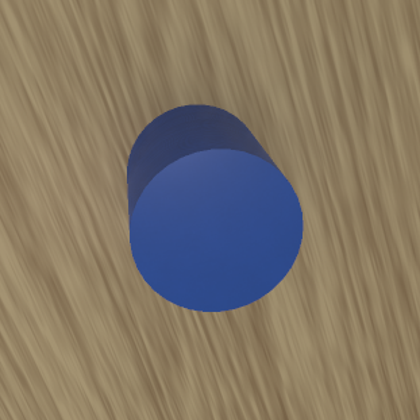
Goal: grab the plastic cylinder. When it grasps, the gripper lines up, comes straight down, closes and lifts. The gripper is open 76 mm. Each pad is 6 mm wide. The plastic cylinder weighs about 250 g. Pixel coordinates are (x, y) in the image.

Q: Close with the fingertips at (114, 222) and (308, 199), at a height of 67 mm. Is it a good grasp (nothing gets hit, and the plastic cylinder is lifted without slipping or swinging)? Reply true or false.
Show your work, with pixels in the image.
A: Way in: clear.
The fingers overlap it by 21 mm from their tips.
Width at the pads: 62 mm
Once gripped, the pads press on it head-on.
Weight: about 250 g
Center of mass: (203, 199), 3 mm horizontally from the middle of where it's gripped
The pads can hold that.
Answer: true
